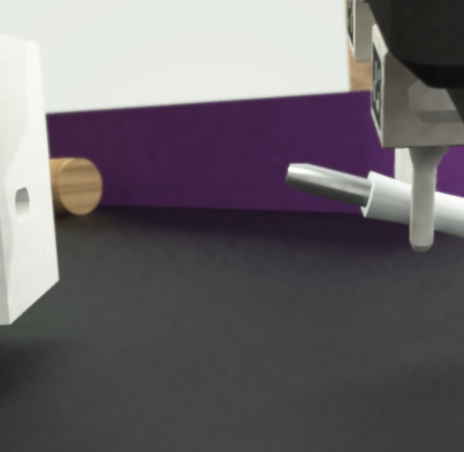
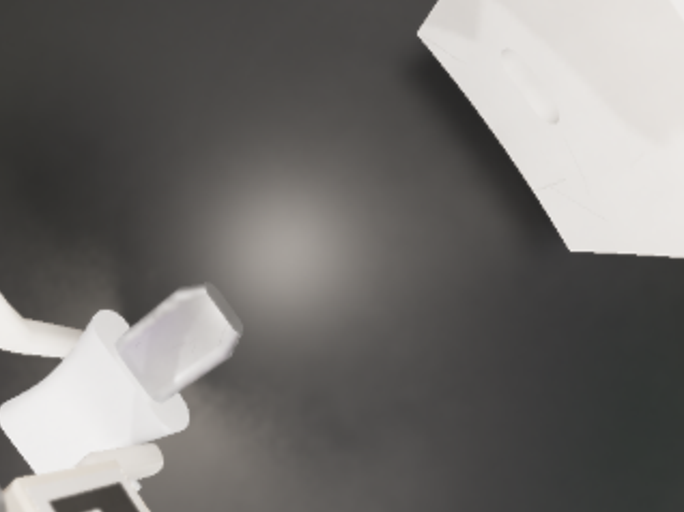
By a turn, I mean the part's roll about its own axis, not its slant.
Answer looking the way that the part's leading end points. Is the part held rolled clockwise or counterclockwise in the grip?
Clockwise
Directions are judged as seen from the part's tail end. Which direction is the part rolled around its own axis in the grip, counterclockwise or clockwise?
Clockwise
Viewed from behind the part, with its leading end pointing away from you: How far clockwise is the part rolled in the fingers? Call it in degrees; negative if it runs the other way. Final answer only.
16.8
